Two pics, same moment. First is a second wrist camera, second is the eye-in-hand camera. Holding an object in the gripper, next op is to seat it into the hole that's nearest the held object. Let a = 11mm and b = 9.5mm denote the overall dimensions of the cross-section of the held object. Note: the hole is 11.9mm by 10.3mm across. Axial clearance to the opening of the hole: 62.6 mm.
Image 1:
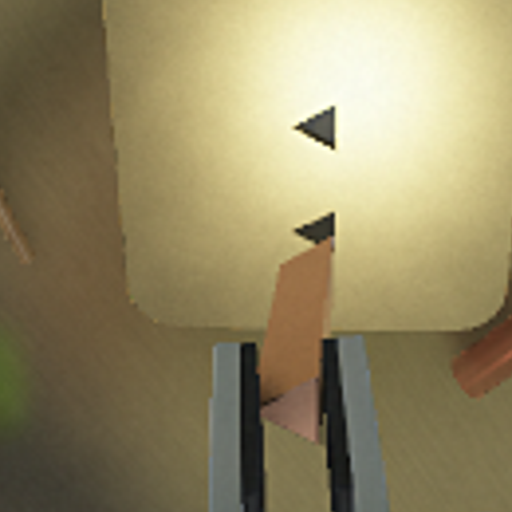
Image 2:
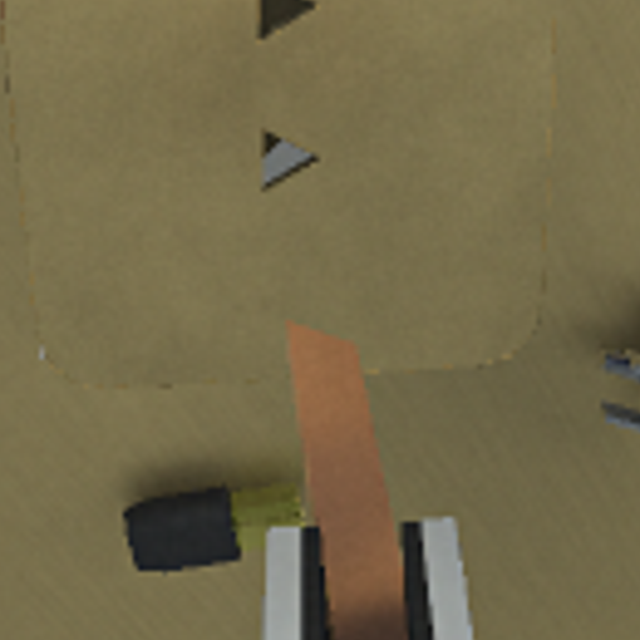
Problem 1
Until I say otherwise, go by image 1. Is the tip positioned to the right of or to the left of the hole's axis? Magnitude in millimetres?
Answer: left, 0.2 mm
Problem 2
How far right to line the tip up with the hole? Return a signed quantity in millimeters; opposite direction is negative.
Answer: 0.2
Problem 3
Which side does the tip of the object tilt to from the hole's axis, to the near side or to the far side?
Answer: far side
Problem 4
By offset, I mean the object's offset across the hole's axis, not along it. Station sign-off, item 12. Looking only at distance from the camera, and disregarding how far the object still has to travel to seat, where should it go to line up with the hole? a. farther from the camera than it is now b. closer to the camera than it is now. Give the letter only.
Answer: a
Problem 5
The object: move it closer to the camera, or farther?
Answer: Farther
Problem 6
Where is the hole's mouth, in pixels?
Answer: (321, 127)
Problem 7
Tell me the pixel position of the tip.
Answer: (315, 263)
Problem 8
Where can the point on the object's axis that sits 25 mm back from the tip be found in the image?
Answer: (307, 321)
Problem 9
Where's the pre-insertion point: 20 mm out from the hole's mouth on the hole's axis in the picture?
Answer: (319, 168)
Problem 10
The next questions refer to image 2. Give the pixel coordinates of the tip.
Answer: (310, 346)
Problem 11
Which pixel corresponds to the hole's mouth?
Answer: (282, 160)
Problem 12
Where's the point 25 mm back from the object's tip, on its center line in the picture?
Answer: (332, 475)
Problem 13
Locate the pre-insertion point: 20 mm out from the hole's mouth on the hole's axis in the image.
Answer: (289, 204)
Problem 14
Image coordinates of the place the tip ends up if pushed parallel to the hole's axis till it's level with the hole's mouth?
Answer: (283, 177)
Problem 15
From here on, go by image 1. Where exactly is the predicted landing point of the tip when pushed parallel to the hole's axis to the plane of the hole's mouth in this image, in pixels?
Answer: (320, 115)
